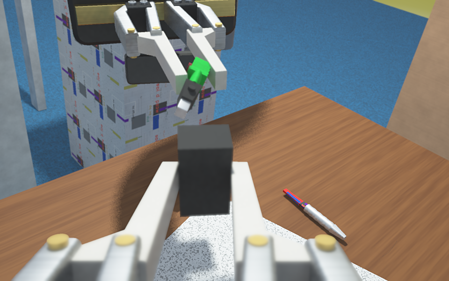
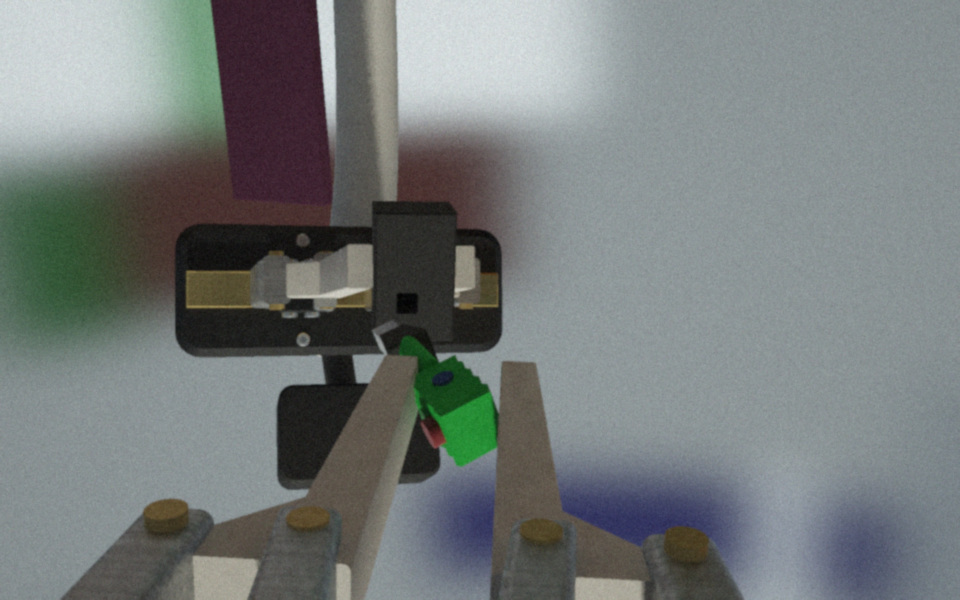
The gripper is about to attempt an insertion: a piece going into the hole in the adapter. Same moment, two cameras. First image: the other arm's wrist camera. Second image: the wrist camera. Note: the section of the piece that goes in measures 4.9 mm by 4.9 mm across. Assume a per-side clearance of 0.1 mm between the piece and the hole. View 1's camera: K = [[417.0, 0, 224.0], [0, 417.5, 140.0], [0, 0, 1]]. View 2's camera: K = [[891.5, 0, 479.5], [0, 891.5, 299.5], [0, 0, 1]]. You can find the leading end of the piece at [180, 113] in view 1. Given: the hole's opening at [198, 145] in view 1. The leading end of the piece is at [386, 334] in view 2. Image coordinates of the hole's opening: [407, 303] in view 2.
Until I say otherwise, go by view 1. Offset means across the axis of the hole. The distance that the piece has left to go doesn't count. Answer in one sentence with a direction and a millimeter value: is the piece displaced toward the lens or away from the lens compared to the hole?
It is displaced 1 mm away from the lens.
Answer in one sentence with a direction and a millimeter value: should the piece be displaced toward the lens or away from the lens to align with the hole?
It should be displaced 1 mm toward the lens.
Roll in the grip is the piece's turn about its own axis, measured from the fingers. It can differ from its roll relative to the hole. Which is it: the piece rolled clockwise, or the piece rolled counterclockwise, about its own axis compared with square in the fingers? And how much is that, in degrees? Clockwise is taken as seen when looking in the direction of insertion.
Counterclockwise, 22°
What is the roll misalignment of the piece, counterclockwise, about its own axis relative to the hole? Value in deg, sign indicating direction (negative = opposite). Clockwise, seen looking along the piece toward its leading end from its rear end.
22
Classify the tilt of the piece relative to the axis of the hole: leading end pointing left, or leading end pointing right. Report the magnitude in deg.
Left, 14°
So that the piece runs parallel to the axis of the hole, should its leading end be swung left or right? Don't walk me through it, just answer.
Right
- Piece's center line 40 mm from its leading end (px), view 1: [197, 74]
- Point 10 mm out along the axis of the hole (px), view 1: [197, 131]
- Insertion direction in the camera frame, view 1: [0.10, 0.55, -0.83]
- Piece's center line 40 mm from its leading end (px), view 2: [456, 409]
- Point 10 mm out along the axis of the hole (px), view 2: [410, 315]
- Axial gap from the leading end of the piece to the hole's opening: 28 mm
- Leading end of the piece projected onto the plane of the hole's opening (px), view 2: [380, 297]
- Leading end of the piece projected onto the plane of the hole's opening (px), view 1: [181, 149]
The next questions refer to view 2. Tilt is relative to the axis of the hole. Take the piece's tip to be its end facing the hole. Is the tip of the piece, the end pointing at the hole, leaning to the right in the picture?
No
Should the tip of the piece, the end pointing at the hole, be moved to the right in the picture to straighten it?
Yes
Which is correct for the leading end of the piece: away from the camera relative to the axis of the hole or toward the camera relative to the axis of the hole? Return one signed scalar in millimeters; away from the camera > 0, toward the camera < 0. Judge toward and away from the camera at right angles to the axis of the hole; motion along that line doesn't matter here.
-3
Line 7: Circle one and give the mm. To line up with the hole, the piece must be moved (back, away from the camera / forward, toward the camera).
Back, away from the camera, 3 mm
